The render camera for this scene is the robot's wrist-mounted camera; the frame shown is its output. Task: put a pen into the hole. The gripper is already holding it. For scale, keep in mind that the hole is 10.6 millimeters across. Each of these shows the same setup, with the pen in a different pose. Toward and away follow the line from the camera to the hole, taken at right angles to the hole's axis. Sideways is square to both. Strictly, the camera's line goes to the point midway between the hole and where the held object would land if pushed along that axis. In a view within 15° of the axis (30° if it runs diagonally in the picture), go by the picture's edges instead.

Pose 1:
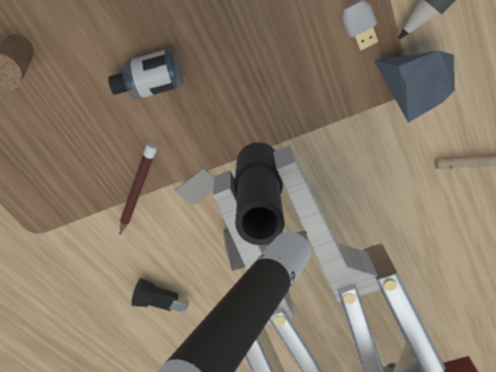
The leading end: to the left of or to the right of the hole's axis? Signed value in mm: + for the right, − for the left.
12.5

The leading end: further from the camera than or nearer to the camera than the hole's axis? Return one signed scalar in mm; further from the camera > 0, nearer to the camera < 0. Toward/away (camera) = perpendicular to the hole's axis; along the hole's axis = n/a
4.0

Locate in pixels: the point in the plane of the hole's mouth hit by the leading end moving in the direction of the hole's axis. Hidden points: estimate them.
(304, 230)

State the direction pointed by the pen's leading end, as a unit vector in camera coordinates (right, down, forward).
[0.47, -0.26, 0.84]

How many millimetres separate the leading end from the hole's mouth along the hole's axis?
0.8 mm

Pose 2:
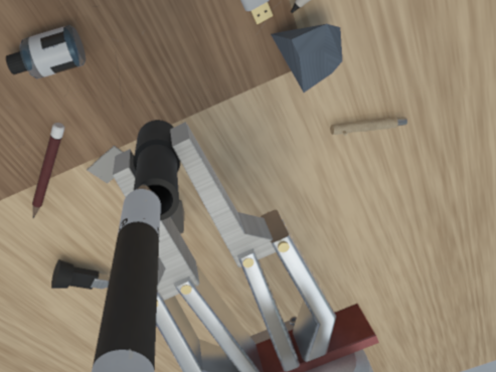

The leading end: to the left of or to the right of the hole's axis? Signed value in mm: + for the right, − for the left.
-3.7

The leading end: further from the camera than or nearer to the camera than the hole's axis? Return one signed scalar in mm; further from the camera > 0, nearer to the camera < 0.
-4.8

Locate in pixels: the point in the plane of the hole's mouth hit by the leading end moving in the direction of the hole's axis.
(144, 185)

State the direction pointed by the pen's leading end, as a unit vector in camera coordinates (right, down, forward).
[-0.03, -0.42, 0.91]

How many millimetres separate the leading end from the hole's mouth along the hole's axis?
0.2 mm

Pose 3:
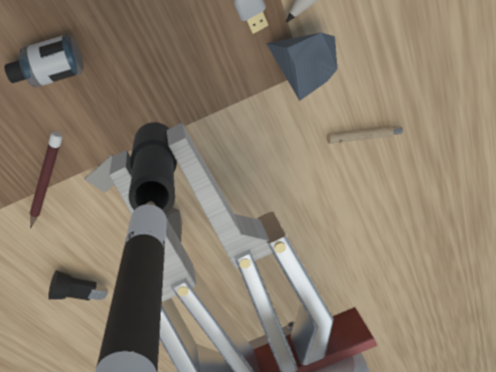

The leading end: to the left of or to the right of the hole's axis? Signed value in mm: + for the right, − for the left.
-0.1

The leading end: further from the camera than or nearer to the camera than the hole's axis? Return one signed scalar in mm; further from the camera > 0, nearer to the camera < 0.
1.4

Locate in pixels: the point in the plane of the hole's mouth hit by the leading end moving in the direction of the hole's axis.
(151, 201)

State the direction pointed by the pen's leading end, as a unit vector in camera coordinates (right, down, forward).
[-0.01, -0.35, 0.94]

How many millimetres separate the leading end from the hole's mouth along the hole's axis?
1.2 mm

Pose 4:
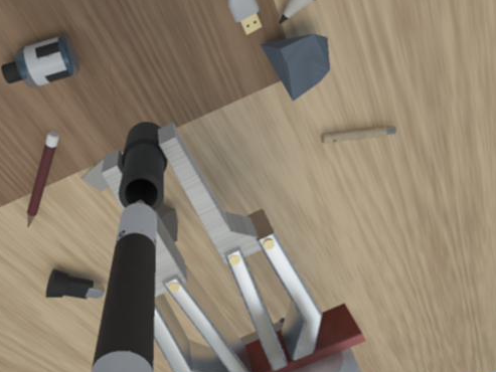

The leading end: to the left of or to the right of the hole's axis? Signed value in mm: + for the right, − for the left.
0.0

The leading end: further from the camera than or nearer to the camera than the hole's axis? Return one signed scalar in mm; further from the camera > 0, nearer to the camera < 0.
0.0

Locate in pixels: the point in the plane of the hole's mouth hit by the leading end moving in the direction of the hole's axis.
(141, 194)

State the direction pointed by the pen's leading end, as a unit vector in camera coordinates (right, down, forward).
[-0.05, -0.36, 0.93]

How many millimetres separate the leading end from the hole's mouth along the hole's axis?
5.7 mm

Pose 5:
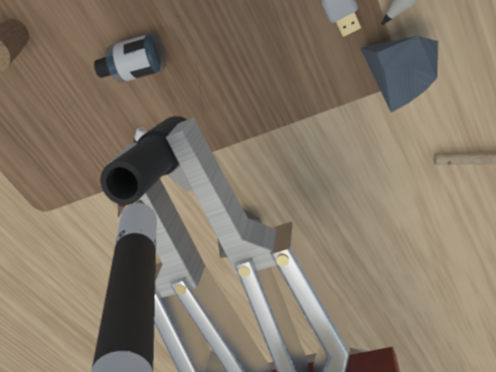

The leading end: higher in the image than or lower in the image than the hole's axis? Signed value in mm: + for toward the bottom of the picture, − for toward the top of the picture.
7.8

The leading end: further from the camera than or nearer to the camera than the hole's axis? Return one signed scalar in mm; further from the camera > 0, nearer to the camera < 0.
-1.1

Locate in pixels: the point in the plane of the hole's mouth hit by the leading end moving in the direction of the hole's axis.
(141, 200)

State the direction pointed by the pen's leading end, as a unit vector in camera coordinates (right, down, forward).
[-0.05, -0.36, 0.93]

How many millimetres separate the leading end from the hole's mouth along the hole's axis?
0.9 mm
